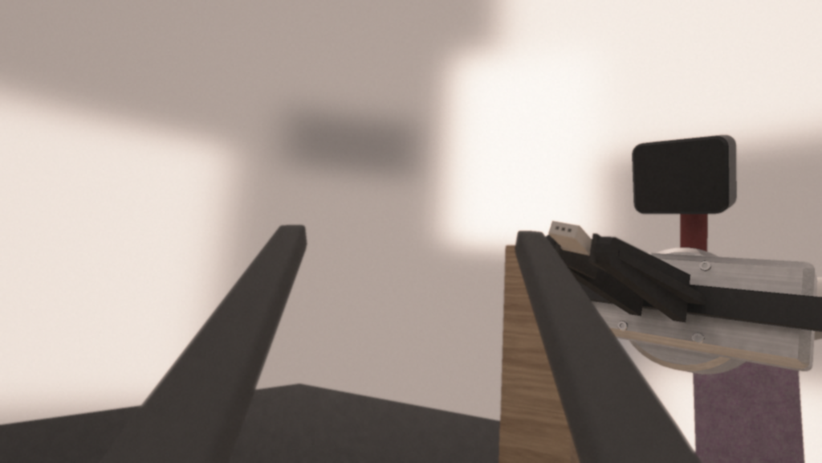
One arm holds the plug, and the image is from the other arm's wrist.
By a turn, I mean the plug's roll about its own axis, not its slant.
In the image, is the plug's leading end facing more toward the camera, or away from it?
Toward
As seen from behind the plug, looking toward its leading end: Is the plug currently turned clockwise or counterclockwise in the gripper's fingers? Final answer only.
Counterclockwise
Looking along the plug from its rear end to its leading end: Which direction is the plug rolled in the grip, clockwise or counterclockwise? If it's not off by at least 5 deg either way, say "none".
Counterclockwise
